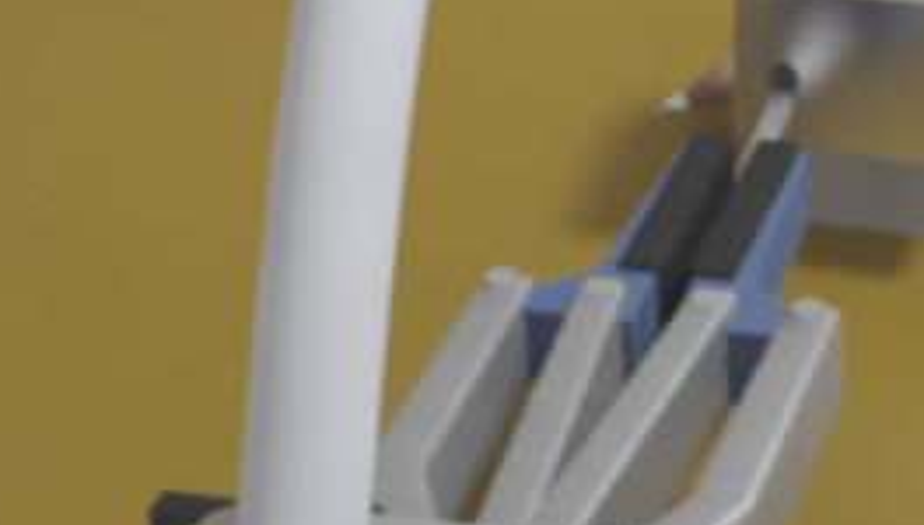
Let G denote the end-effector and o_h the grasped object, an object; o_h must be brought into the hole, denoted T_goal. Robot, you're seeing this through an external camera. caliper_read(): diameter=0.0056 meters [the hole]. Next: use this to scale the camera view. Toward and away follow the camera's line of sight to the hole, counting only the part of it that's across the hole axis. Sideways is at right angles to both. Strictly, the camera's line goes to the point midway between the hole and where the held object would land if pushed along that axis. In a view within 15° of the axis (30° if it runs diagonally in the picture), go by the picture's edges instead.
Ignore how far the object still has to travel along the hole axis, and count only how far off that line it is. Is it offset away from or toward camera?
Away
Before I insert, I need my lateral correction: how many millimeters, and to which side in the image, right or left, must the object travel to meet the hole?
1.8 mm, left
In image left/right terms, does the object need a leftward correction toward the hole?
Yes
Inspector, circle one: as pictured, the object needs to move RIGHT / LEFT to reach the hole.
Left
